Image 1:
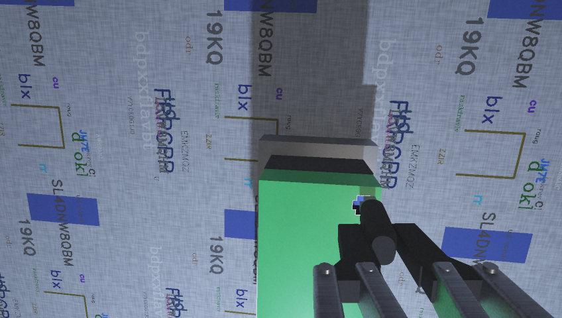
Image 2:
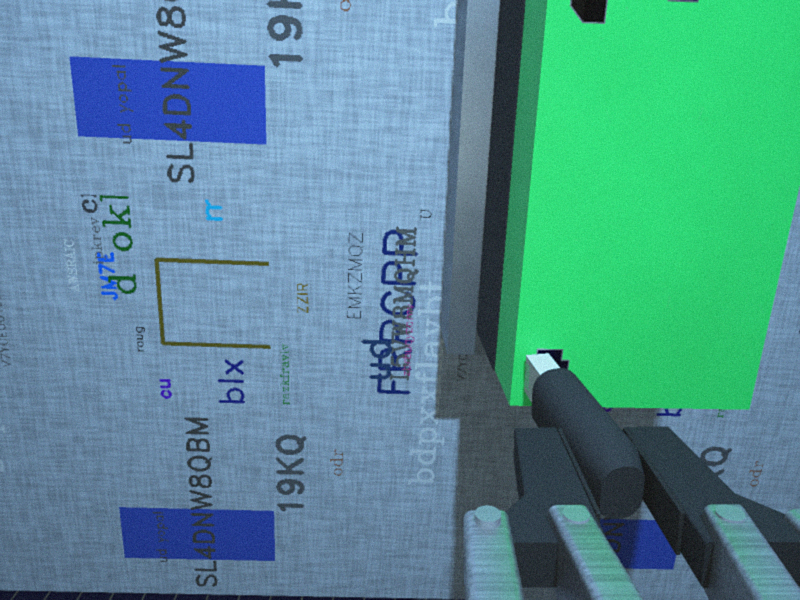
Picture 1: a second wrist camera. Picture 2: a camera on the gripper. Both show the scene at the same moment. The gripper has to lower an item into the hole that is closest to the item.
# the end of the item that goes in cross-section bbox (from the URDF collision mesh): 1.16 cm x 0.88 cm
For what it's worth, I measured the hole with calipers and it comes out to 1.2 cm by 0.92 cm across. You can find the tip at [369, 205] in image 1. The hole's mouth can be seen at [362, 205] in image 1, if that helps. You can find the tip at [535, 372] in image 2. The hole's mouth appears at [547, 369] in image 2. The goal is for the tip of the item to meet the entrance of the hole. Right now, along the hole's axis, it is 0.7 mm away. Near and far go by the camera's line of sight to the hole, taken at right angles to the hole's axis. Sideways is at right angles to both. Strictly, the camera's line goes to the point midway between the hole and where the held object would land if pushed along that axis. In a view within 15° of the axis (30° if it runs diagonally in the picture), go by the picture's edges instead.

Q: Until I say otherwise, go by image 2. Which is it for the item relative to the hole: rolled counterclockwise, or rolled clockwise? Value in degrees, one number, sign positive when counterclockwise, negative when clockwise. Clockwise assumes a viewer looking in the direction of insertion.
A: 3
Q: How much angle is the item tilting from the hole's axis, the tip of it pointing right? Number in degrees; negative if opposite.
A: -3
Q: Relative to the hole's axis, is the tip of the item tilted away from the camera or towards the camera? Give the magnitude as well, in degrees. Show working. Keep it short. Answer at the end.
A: If it were straight, the item would be seen about 28° from end-on
It's seen about 33° from end-on
Its back end leans 33 - 28 = 5° away from the camera, so its tip points towards the camera
Answer: 5 degrees towards
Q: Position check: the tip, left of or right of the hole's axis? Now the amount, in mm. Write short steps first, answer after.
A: Tip at [535, 372], hole at [547, 369]
Gap along the axis ≈ 0.7 mm
Pushed straight in, it lands at [535, 370]
Its miss has a component of 11.7 px left
Scale that way ≈ 3.45 px/mm
Offset = 11.7 / 3.45 = 3.4 mm
Answer: 3.4 mm left
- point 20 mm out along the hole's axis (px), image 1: [369, 220]
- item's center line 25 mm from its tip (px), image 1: [374, 222]
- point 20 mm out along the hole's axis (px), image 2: [567, 400]
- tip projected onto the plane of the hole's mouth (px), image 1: [368, 204]
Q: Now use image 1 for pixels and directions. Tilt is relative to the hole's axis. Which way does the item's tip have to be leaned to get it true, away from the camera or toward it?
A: Toward
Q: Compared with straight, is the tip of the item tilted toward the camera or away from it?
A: The tip is tilted 5° away from the camera.
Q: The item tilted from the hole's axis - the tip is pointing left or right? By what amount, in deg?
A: 3 degrees right
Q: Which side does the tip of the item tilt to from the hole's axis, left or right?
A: right
